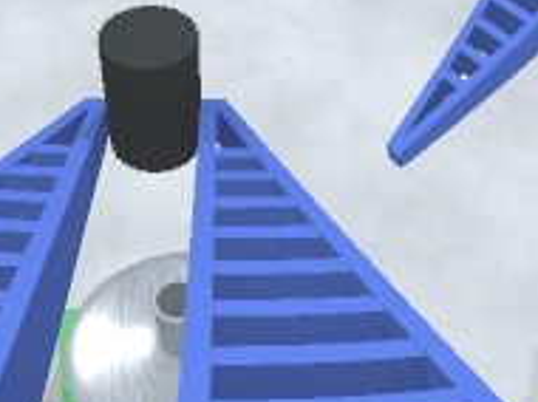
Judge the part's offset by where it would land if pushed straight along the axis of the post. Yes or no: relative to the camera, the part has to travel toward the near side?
Yes
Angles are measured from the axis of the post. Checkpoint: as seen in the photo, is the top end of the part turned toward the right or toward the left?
right
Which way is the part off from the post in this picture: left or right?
right
